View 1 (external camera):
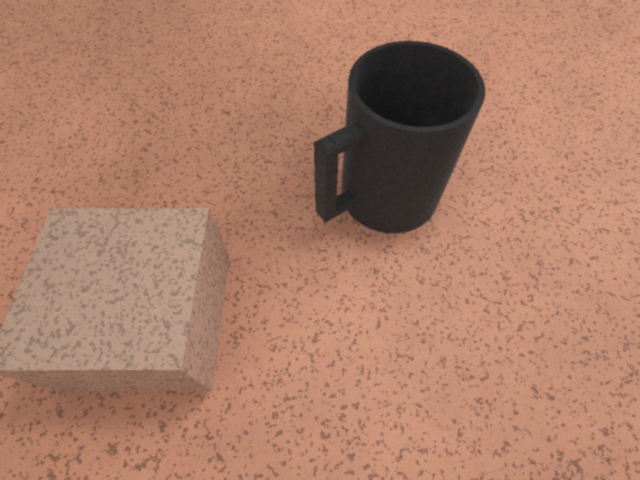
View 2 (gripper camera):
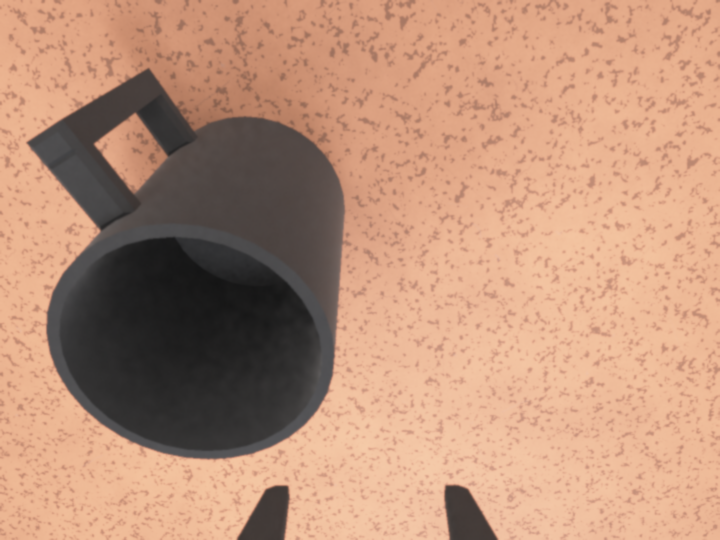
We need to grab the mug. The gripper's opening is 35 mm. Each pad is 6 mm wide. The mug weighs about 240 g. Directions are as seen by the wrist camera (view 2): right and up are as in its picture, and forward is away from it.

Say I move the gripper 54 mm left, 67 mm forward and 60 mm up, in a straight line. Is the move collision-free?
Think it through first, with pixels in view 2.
Path of the gripper's tip: [366, 491] to [202, 240]
Height above the table: 140 mm to 53 mm
After 50 mm, a finger hits the mug at [335, 344].
Answer: No.
